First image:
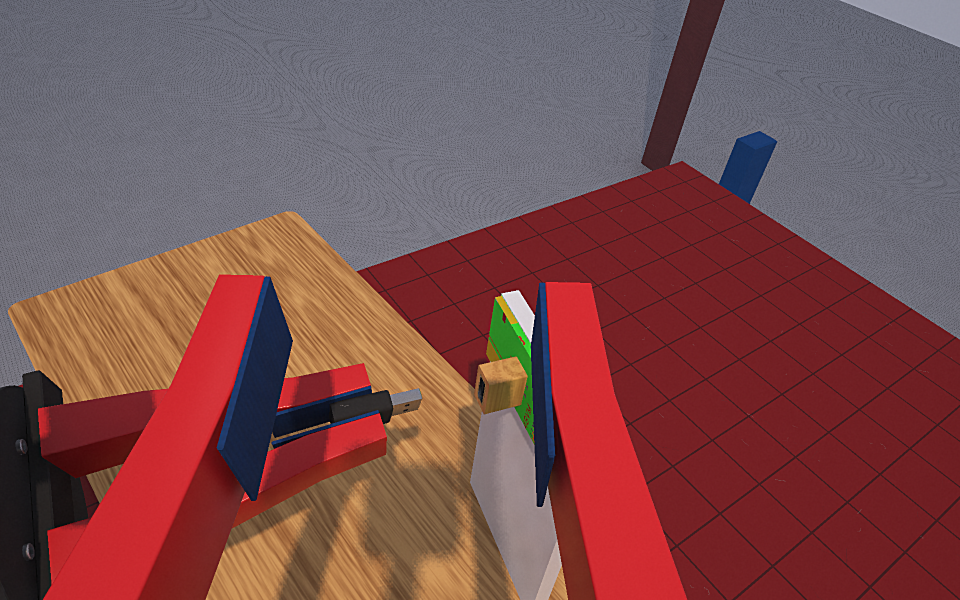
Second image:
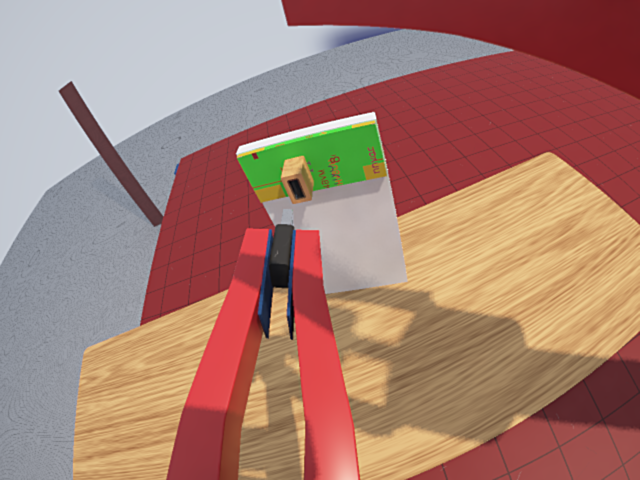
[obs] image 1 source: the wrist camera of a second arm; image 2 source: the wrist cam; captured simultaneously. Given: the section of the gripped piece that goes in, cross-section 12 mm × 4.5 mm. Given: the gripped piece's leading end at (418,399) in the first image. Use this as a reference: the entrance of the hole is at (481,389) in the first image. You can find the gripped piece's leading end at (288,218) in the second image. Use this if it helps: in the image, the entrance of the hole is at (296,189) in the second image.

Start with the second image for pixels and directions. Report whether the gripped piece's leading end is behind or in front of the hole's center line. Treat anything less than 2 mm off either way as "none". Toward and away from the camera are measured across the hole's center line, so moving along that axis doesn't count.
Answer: in front
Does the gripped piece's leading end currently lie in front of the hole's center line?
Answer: yes
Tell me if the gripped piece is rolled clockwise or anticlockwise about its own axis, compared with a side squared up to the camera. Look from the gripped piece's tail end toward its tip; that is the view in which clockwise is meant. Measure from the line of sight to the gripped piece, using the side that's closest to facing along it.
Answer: anticlockwise
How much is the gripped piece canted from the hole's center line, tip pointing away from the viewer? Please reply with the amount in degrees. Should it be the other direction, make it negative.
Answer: 0.0
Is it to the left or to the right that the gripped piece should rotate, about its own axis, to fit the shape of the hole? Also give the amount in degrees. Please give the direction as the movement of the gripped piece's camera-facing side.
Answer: left, 18.0 degrees
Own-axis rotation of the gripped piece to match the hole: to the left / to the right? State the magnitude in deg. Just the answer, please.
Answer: left, 18.0 degrees
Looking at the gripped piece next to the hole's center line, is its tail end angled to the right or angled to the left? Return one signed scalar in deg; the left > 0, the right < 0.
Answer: 0.0
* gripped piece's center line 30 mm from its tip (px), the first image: (341,417)
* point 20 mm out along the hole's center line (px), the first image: (434,401)
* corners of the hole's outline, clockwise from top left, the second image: (288,181), (297,179), (304,196), (296,198)
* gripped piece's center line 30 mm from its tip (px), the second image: (281,269)
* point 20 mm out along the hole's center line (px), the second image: (292,214)
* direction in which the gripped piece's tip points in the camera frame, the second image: [0.04, -0.73, 0.68]
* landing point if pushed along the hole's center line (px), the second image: (294,183)
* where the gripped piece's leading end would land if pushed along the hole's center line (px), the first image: (482,383)
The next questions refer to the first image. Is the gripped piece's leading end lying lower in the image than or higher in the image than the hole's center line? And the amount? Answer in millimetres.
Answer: higher, 2 mm
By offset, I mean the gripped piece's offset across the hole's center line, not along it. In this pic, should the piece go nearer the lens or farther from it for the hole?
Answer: Farther
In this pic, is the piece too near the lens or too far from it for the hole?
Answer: Too near
